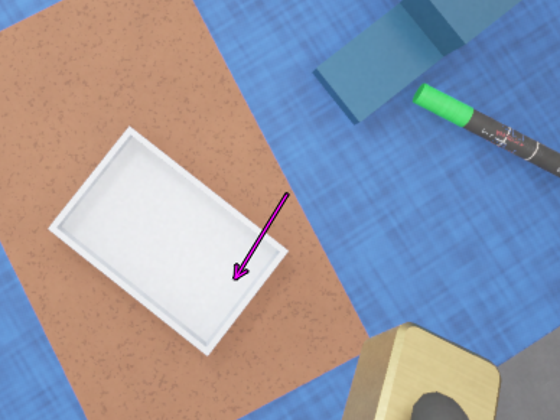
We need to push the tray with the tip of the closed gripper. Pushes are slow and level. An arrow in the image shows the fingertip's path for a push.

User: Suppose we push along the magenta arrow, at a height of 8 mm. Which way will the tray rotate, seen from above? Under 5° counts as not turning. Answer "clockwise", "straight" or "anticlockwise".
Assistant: clockwise

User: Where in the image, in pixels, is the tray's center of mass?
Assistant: (169, 238)

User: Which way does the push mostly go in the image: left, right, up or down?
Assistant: down

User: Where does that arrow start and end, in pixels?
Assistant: From (286, 194) to (235, 278)
